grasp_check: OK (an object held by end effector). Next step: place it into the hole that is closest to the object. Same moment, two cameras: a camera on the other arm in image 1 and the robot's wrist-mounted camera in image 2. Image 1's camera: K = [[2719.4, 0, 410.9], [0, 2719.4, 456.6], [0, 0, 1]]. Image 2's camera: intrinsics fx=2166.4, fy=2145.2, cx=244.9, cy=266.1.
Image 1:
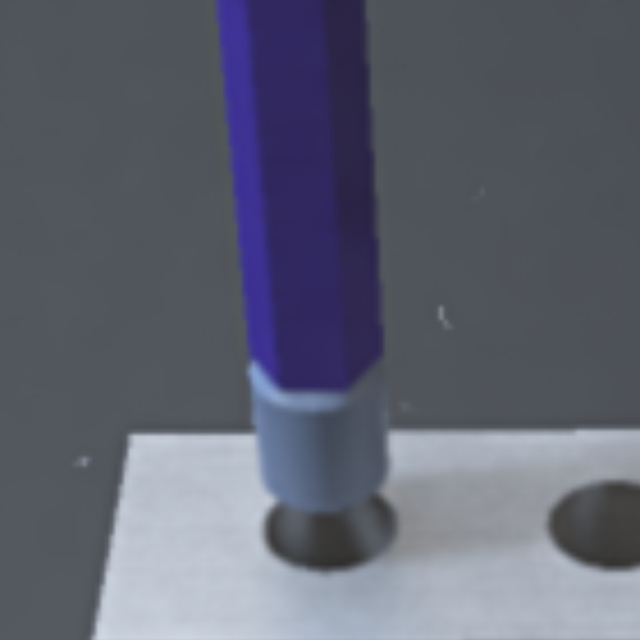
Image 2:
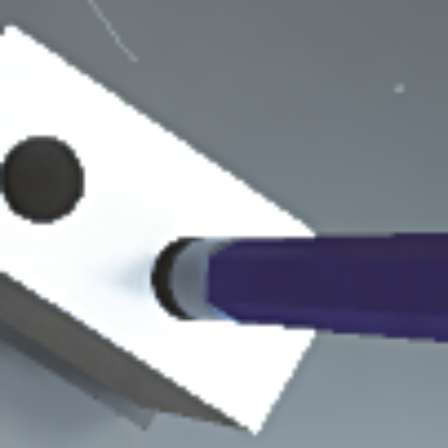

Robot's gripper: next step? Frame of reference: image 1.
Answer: It's lined up and straight, so slide it straight in.
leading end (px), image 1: [325, 479]
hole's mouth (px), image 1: [330, 526]
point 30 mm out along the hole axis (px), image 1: [302, 171]
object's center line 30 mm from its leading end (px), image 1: [298, 111]
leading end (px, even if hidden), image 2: [207, 279]
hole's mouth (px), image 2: [193, 279]
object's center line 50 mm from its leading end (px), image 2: [405, 286]
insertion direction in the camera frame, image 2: [-0.36, -0.01, 0.93]
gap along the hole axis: 4.4 mm
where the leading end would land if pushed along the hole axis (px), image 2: [193, 279]
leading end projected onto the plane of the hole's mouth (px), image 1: [329, 527]
